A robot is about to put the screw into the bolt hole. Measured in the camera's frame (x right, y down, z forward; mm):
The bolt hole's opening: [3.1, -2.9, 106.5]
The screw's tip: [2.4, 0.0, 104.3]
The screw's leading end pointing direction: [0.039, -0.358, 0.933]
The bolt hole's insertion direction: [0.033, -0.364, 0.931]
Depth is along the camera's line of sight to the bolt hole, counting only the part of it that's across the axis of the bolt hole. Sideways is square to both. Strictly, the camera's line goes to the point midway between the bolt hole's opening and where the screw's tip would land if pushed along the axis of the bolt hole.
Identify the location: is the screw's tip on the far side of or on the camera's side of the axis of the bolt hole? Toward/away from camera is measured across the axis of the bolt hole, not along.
Far side

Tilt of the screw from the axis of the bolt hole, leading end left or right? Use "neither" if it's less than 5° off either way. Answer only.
neither

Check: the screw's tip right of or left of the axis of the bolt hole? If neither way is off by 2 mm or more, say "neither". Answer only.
neither

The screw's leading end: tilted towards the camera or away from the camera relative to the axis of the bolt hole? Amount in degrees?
0°
